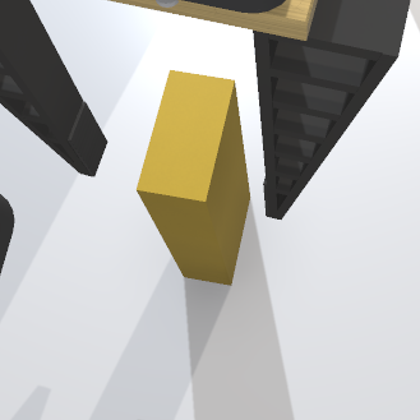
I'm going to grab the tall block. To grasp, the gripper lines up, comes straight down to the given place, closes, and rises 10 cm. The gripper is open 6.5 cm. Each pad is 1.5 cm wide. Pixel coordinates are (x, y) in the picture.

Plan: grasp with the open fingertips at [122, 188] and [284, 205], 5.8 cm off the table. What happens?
It's held firmly, and lifts cleanly.
